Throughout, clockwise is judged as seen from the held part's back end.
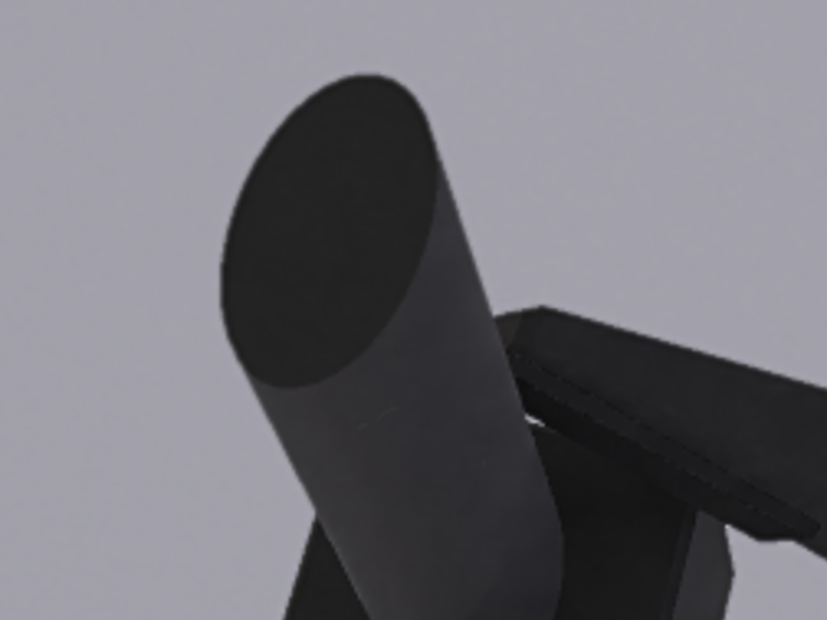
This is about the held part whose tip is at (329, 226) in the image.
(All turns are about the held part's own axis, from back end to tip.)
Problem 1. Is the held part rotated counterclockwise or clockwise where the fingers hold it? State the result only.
clockwise
